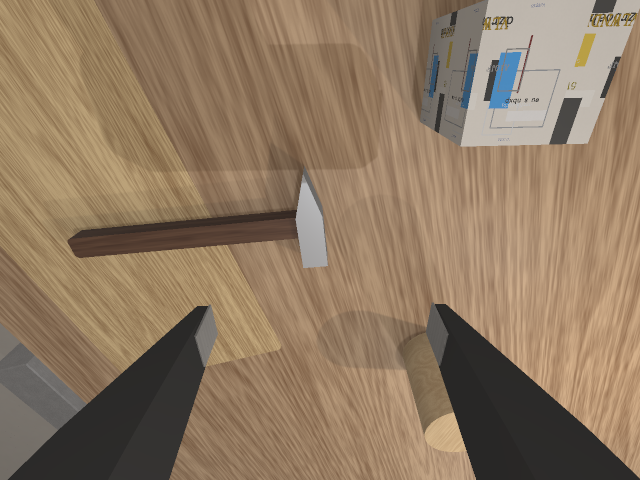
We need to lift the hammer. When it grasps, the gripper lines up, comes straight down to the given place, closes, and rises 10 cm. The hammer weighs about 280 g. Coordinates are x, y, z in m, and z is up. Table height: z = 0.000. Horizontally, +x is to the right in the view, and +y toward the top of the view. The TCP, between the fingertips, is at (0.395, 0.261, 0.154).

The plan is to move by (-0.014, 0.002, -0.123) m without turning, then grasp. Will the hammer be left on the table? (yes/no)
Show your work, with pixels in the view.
Open fingertips: (244, 201) and (361, 199)
Their height above the table: 0.031 m
Way in: clear.
Between the pads: nothing. They close 0.009 m short of it.
Answer: yes
